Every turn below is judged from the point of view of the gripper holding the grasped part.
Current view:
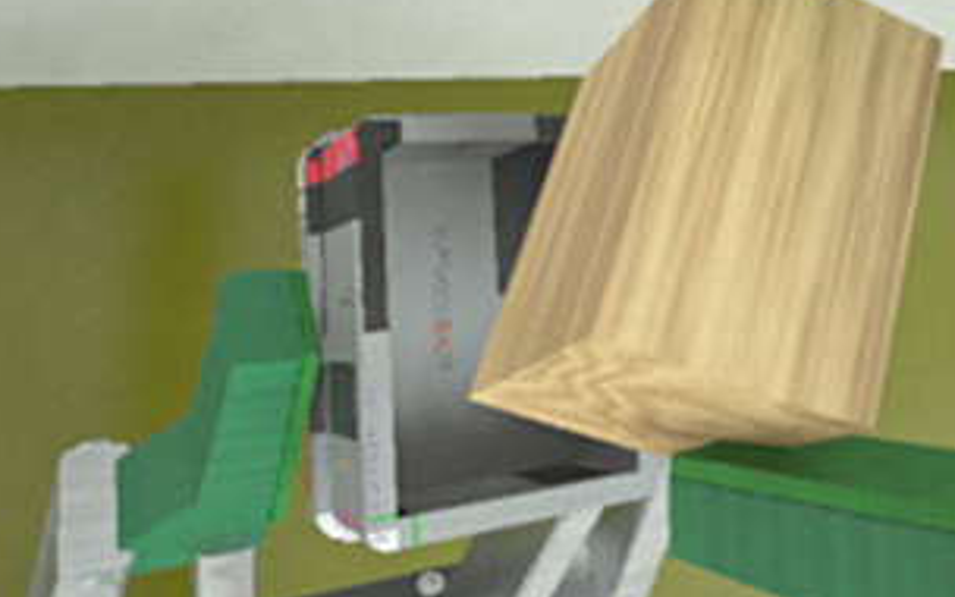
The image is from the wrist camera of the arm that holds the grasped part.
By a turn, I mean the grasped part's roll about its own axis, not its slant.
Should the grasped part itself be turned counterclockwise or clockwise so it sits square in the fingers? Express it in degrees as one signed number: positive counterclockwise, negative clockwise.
+24
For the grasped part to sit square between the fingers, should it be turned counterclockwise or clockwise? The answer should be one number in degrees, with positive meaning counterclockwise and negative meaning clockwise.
+24
